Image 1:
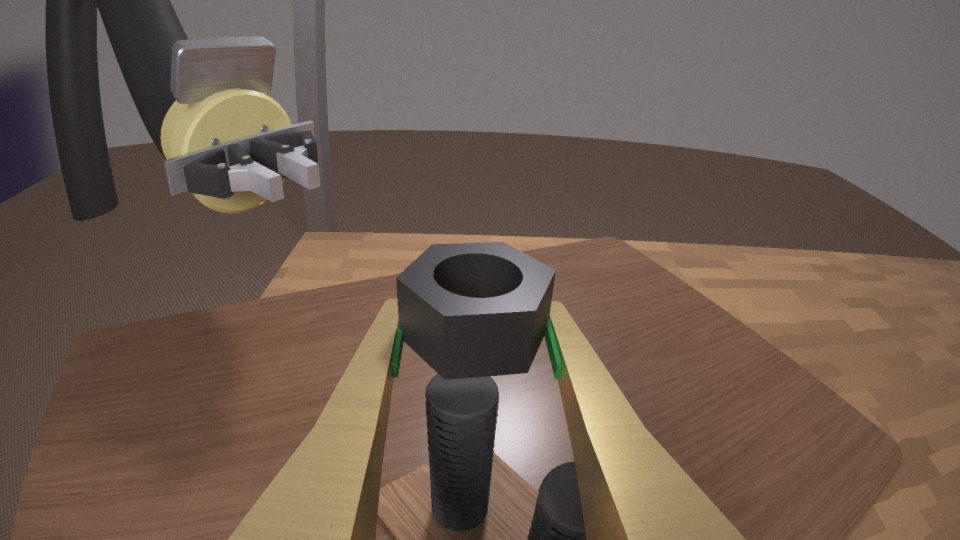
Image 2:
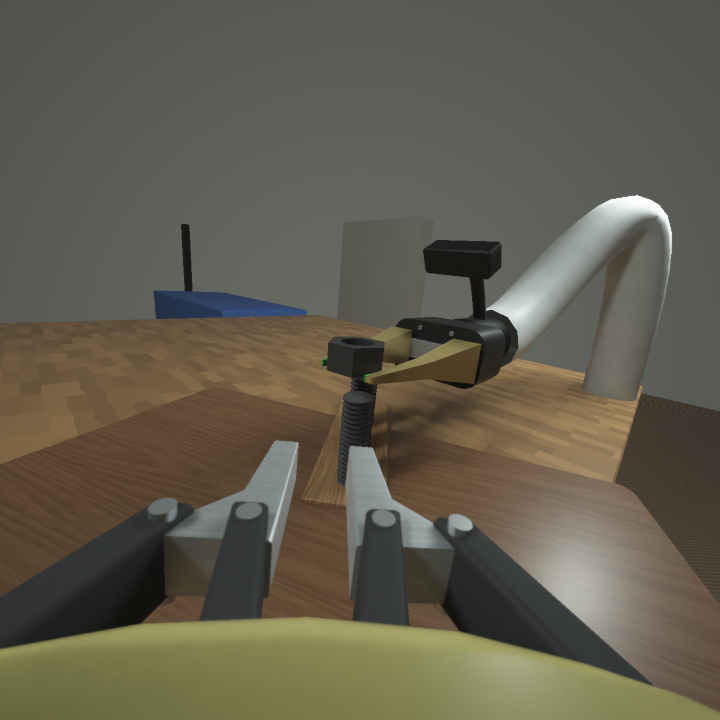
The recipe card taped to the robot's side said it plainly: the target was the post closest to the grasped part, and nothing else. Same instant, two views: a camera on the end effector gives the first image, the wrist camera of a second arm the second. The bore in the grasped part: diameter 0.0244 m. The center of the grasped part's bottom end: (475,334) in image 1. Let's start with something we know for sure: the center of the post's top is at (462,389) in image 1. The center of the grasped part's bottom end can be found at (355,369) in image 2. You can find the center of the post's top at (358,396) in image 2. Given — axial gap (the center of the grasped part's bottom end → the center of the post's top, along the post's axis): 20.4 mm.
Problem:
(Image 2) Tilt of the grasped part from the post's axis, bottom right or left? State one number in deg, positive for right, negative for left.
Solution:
0

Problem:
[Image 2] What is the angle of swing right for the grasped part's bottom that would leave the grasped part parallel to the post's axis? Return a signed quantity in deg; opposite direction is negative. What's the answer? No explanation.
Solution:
0
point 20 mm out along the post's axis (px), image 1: (463,339)
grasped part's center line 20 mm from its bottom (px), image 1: (478,275)
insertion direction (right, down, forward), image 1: [-0.04, 0.88, 0.48]
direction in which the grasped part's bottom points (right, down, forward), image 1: [-0.04, 0.88, 0.48]
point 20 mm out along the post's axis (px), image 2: (360,370)
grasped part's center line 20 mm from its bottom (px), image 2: (357,342)
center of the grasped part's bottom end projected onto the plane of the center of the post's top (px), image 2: (353,395)
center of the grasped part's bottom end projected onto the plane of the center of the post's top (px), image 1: (473,384)
